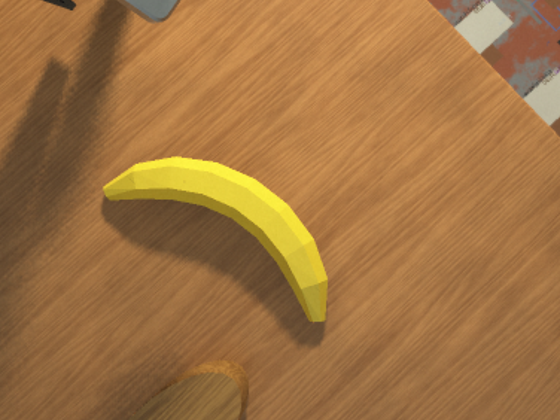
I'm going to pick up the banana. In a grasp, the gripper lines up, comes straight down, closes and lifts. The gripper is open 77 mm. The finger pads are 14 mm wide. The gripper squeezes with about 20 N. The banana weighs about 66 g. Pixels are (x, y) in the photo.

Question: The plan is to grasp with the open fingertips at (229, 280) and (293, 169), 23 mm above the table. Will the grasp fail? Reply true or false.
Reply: true
